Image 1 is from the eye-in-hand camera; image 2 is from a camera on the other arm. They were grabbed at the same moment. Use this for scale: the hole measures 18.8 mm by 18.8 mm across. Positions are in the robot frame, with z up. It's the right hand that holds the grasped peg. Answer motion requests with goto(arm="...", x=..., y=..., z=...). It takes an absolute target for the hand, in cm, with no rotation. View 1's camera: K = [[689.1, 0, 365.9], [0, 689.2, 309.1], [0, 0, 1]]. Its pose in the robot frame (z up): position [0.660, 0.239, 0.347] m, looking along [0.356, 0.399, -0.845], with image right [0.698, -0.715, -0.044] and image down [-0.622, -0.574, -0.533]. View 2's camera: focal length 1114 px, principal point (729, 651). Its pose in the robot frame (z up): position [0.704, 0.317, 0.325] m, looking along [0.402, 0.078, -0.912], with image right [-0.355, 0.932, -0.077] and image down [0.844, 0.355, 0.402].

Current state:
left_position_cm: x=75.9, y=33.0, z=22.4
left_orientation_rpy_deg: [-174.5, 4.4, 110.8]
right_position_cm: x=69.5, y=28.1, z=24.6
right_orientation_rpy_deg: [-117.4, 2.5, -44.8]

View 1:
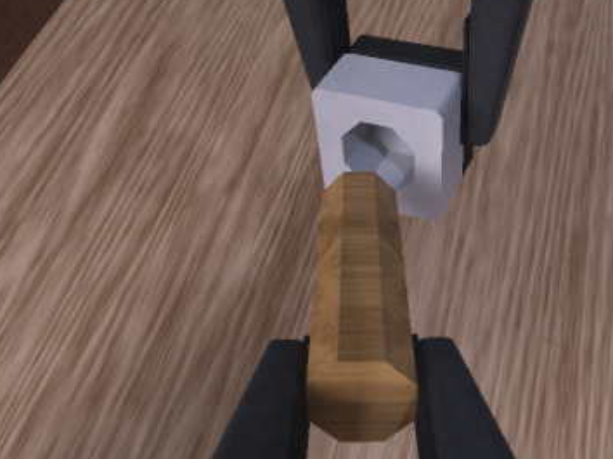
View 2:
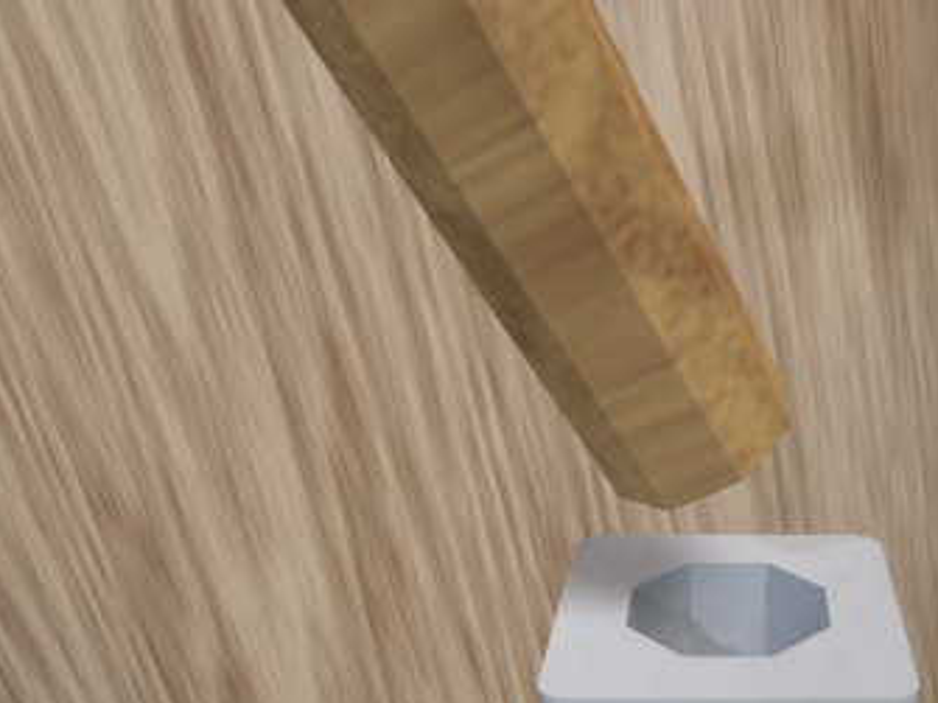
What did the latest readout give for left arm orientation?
[-174.5, 4.4, 110.8]
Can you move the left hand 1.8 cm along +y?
goto(arm="left", x=75.9, y=34.8, z=22.4)
